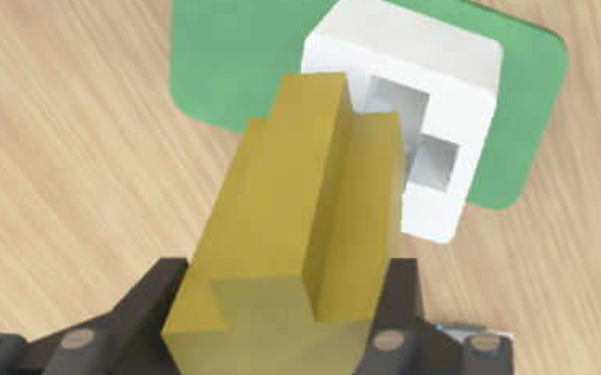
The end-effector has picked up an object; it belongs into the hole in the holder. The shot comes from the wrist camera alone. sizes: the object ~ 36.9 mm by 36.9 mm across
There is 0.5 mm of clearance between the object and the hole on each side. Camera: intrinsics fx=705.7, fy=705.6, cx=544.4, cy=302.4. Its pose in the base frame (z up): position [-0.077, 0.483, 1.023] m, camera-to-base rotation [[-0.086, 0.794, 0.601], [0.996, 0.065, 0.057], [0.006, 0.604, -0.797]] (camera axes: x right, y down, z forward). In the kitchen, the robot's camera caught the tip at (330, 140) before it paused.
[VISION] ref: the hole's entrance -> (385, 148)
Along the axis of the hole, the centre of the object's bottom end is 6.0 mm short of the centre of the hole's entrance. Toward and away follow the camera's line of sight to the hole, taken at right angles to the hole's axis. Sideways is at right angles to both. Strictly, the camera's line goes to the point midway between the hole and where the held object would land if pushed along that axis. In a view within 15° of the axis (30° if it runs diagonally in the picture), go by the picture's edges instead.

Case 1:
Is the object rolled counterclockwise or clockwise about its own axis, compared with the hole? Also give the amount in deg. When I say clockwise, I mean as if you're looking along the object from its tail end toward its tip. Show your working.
Across its tip, its midline runs from (257, 144) to (402, 137)
Matched to the hole, that would run from (255, 122) to (401, 157)
So it's rolled about 20° counterclockwise
Answer: 20° counterclockwise

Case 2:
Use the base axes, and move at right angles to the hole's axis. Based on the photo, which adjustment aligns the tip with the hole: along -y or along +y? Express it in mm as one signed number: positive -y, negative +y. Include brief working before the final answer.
Move right ≈ 13.4 mm, along [0.44, 0.90, 0.00]
Move to the far side ≈ -2.3 mm, along [0.90, -0.44, 0.00]
y: 13.4 × 0.9 + -2.3 × -0.44 = 13.1 mm
Answer: -13.1

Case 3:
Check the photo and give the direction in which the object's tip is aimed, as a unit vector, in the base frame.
[-0.08, -0.11, -0.99]

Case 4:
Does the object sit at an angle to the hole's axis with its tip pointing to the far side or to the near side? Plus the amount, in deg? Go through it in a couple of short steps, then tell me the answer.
If it were straight, the object would be seen about 29° from end-on
It's seen about 31° from end-on
Its tail end leans 31 - 29 = 2° to the far side, so its tip points to the near side
Answer: 2° to the near side

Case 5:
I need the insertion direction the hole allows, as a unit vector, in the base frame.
[0.00, 0.00, -1.00]

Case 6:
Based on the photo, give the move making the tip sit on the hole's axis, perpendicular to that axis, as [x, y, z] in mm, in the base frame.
[3.9, 13.0, 0.0]

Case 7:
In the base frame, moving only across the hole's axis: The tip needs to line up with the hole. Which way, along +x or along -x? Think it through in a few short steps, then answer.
Move right ≈ 13.4 mm, along [0.44, 0.90, 0.00]
Move to the far side ≈ -2.3 mm, along [0.90, -0.44, 0.00]
x: 13.4 × 0.44 + -2.3 × 0.9 = 3.8 mm
Answer: +x

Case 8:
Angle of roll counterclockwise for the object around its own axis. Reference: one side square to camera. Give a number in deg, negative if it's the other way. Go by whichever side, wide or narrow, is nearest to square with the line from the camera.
21

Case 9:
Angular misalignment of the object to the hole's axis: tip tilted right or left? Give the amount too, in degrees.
8° left

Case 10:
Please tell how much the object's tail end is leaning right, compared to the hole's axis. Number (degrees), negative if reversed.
8

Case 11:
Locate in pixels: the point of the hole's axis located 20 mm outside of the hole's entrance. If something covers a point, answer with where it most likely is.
(371, 183)

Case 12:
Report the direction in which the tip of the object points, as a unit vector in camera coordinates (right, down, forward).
[-0.11, -0.67, 0.73]

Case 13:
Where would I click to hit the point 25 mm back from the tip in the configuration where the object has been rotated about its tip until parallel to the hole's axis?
(304, 186)
